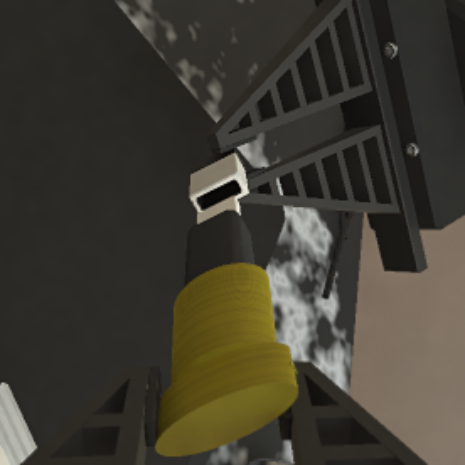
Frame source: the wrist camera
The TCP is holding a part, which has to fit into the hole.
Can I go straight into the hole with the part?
Yes. It's lined up and straight, so slide it straight in.

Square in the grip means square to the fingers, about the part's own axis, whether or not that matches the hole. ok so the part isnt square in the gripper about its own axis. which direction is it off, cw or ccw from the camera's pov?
ccw

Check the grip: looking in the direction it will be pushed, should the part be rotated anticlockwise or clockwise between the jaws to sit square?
It should be rotated clockwise between the jaws.
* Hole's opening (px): (218, 195)
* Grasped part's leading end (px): (218, 208)
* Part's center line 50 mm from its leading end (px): (221, 298)
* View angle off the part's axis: 20°
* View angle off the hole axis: 19°
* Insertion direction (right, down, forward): [-0.10, -0.46, 0.88]
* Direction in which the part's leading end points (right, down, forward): [-0.10, -0.46, 0.88]
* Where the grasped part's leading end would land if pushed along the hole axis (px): (217, 195)
